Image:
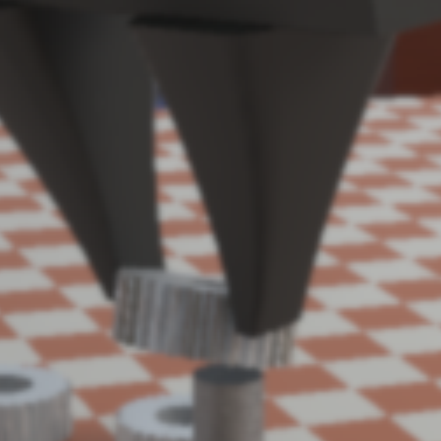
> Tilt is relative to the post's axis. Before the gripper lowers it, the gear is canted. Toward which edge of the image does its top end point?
Right
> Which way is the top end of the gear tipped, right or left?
It's tipped right.
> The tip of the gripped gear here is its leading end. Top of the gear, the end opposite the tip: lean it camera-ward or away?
Camera-ward
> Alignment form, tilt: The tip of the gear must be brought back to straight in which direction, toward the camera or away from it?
The tip must be brought back 11° away from the camera.
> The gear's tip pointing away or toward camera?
toward
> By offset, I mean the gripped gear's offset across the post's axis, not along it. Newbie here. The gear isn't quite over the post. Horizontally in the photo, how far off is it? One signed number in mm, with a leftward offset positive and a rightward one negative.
+3.6 mm
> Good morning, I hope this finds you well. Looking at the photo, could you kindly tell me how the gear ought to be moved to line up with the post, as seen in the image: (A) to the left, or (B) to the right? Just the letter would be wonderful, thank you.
B
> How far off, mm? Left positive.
3.6 mm
